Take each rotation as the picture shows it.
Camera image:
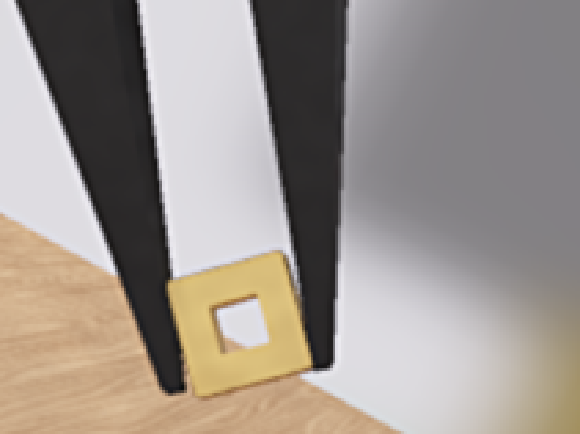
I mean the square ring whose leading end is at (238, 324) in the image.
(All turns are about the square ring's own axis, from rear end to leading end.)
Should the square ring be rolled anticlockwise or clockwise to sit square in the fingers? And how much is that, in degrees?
6.0 deg clockwise
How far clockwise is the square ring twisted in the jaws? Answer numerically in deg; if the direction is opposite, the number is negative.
-6.0
